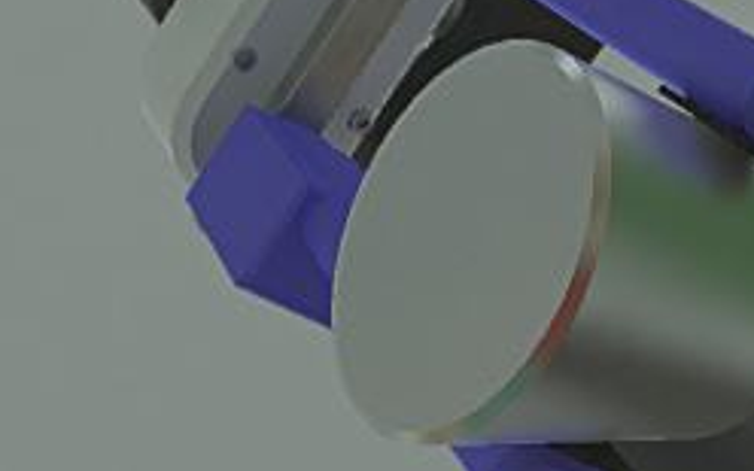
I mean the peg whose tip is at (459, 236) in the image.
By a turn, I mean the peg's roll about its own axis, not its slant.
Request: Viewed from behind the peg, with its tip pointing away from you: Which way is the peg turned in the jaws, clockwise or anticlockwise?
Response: clockwise
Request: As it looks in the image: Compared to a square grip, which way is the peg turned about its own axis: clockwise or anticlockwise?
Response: anticlockwise
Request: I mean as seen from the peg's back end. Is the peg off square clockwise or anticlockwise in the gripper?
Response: clockwise
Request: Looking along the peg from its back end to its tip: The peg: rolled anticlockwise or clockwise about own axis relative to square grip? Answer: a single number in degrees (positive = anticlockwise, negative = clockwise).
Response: -9
